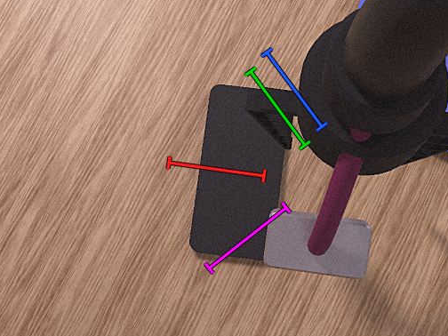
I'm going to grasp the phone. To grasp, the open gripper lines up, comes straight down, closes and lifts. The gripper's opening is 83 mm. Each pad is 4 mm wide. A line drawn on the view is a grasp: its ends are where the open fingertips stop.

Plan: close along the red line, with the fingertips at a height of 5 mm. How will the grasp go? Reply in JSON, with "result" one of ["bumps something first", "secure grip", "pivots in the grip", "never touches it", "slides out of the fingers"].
{"result": "bumps something first"}
